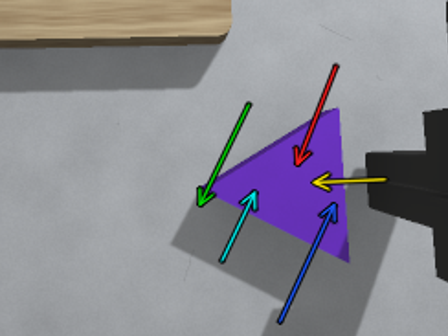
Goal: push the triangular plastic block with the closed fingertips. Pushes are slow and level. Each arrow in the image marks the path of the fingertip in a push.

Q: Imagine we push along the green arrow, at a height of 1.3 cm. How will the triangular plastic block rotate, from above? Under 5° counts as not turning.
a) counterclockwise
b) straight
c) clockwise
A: a
